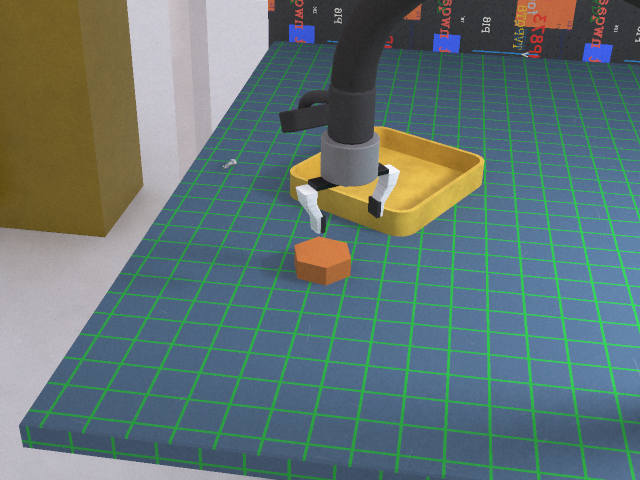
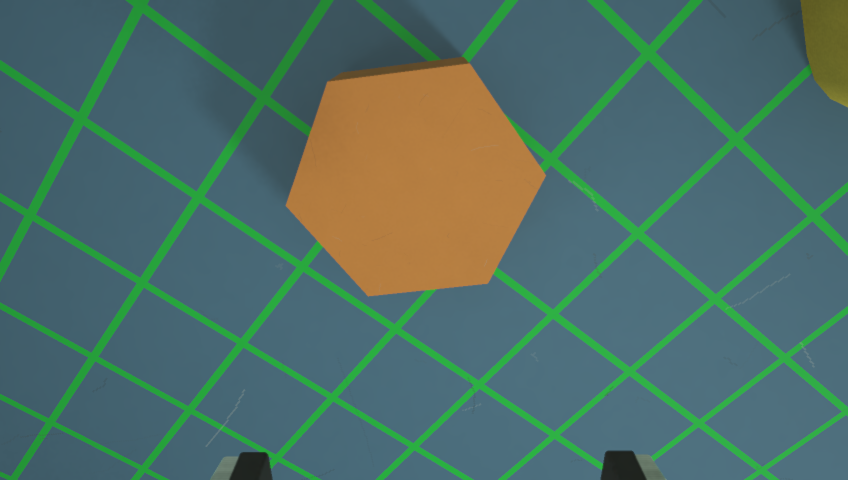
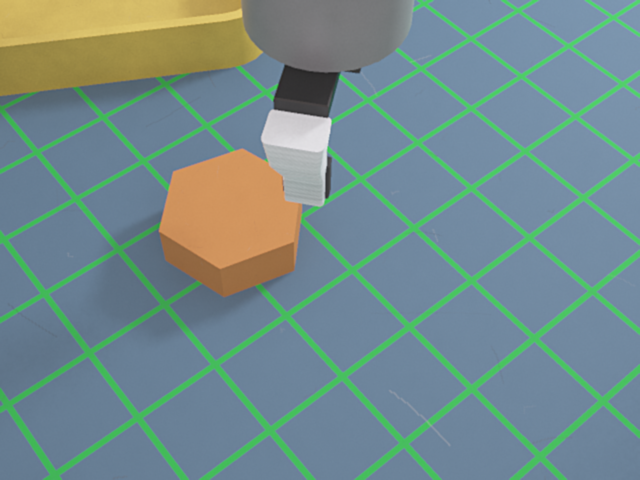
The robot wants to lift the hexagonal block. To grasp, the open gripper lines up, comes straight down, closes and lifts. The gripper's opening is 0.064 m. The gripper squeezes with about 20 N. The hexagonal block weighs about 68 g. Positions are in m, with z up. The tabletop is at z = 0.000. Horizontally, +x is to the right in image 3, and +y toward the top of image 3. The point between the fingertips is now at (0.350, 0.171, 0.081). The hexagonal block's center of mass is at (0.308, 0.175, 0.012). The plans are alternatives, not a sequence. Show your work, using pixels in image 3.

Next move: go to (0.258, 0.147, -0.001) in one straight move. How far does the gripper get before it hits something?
Path of the gripper's tip: (324, 125) to (124, 284)
Height above the table: 0.081 m to -0.001 m
After 0.090 m, a finger hits the hexagonal block at (179, 184).
Answer: About 0.090 m

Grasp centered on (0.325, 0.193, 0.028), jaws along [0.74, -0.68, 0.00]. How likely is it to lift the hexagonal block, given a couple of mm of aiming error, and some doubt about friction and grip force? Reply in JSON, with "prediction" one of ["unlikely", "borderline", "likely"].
Open fingertips: (222, 134) and (320, 205)
Their height above the table: 0.028 m
Way in: clear.
Between the pads: nothing. They close 0.004 m short of it.
Answer: {"prediction": "unlikely"}

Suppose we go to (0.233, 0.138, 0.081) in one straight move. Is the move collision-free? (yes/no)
Path of the gripper's tip: (324, 125) to (20, 187)
Height above the table: 0.081 m to 0.081 m
Nothing is in the way.
Answer: yes
